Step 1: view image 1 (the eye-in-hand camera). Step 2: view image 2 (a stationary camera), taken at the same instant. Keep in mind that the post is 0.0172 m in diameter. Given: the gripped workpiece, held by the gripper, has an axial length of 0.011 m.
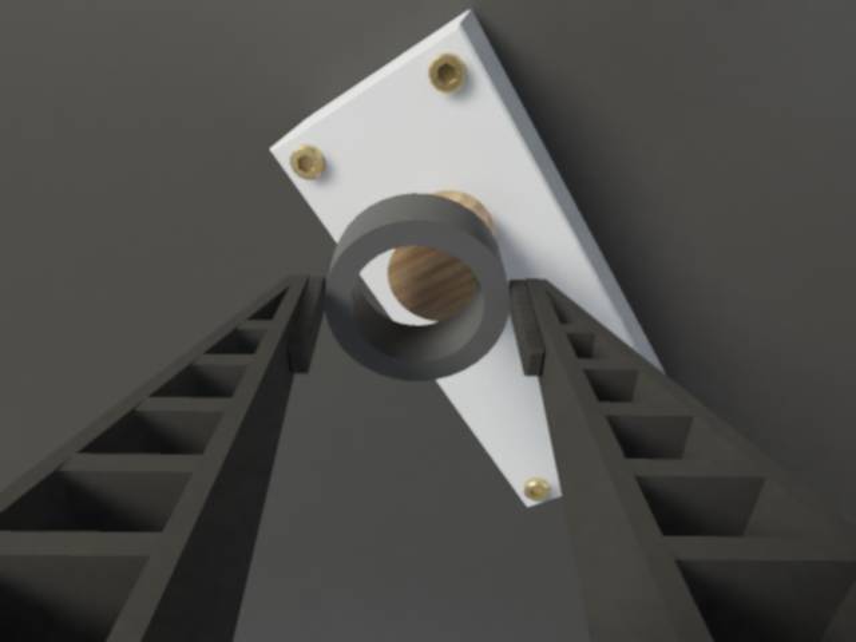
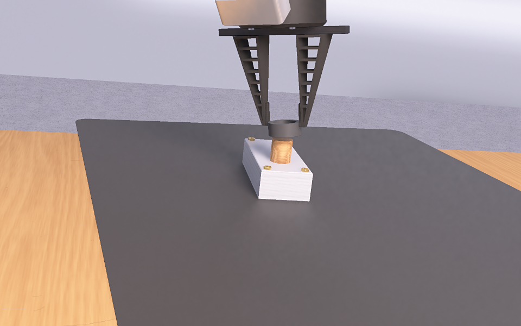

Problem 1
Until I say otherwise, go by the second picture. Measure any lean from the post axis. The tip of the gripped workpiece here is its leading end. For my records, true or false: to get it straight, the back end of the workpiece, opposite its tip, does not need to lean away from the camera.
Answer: True

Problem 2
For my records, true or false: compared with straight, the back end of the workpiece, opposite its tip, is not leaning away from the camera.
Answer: False

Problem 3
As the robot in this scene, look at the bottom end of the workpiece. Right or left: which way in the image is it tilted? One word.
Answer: right

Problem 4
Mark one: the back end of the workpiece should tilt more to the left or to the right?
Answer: right

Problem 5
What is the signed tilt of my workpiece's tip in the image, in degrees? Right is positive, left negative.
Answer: 8°

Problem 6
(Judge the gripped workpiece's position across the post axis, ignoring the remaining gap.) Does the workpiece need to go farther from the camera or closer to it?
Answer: Farther from the camera, by 3.6 mm.

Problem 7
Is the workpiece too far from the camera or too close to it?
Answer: Too close to the camera, by 3.6 mm.

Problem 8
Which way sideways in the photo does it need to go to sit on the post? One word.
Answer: left

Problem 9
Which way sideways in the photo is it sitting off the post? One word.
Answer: right

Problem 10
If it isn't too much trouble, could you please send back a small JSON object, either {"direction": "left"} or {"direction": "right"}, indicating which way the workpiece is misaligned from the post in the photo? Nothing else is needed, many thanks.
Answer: {"direction": "right"}
